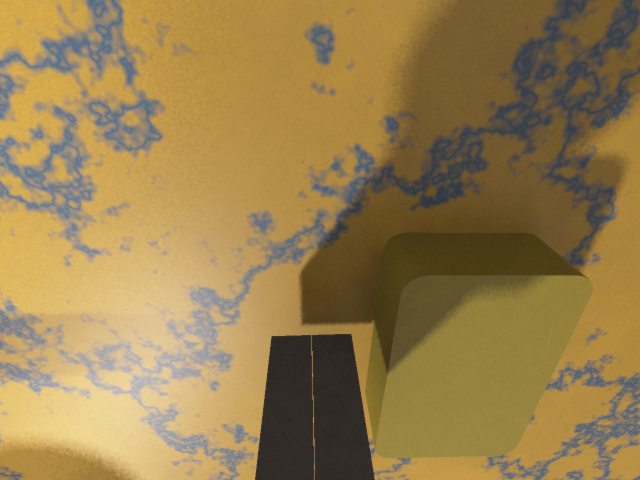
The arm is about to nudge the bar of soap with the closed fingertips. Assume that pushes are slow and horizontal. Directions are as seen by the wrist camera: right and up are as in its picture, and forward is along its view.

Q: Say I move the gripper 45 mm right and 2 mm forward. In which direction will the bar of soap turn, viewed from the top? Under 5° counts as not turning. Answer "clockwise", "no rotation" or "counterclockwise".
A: no rotation
